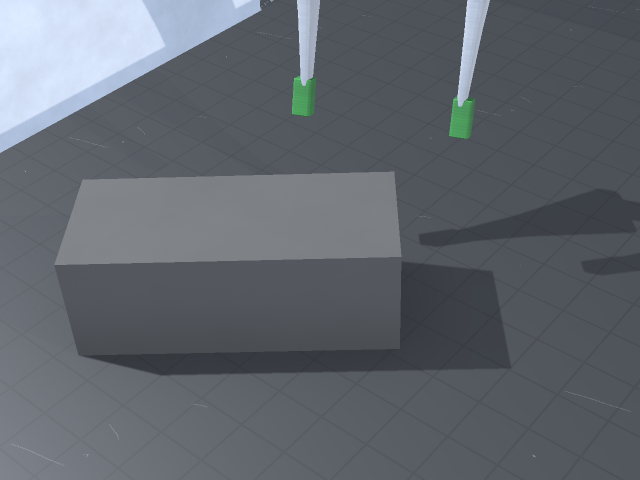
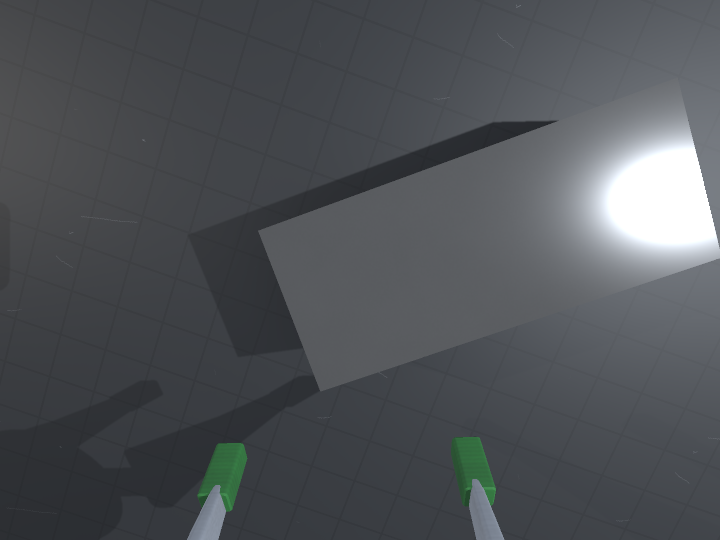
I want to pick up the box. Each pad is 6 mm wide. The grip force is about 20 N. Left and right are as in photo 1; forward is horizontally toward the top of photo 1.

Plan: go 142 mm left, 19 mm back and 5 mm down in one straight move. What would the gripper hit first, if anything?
Nothing
